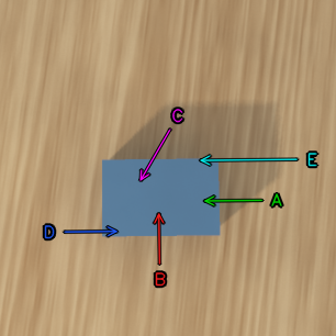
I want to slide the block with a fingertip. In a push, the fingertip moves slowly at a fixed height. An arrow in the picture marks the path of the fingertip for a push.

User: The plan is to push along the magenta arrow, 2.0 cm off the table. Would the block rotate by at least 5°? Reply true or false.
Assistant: true
